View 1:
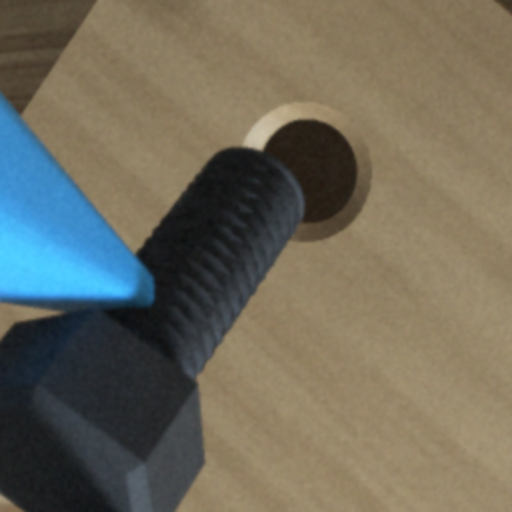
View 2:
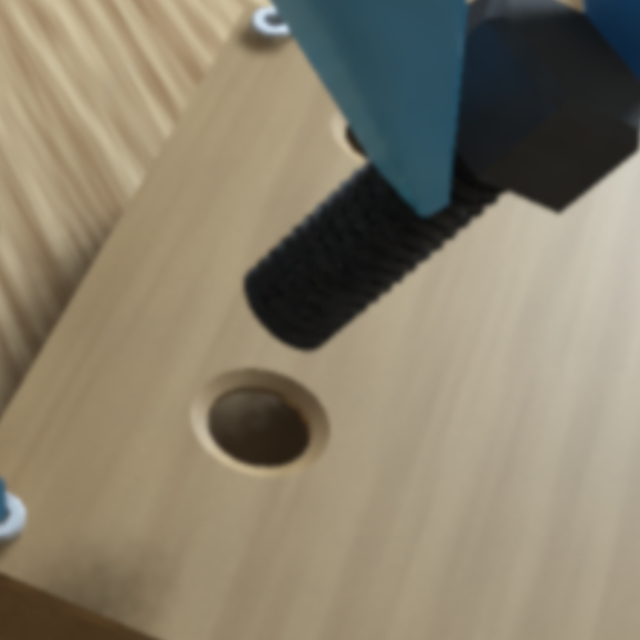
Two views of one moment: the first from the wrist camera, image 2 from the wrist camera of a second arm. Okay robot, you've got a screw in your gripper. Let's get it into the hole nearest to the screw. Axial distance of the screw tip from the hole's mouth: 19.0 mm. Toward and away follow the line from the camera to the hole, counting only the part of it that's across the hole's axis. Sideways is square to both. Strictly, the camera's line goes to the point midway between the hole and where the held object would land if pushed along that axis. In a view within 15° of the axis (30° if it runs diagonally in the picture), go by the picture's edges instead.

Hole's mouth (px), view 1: (303, 173)
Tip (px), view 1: (254, 191)
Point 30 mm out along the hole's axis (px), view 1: (209, 214)
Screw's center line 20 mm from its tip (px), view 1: (166, 314)
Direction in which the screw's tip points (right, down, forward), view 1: [0.49, -0.68, 0.54]
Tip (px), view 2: (282, 310)
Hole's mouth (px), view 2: (260, 420)
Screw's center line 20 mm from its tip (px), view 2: (410, 198)
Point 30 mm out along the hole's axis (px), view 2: (311, 243)
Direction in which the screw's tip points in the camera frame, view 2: [-0.50, 0.56, 0.66]
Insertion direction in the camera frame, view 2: [-0.02, 0.67, 0.75]
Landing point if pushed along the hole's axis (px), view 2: (252, 417)
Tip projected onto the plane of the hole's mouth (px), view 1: (309, 167)
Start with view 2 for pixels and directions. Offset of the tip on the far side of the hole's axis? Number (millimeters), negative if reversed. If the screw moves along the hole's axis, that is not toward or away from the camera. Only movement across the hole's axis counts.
0.2
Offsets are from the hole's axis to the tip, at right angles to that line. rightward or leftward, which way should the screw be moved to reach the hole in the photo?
rightward
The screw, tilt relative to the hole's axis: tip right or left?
Left
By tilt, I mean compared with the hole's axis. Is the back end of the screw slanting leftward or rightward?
It slants rightward.
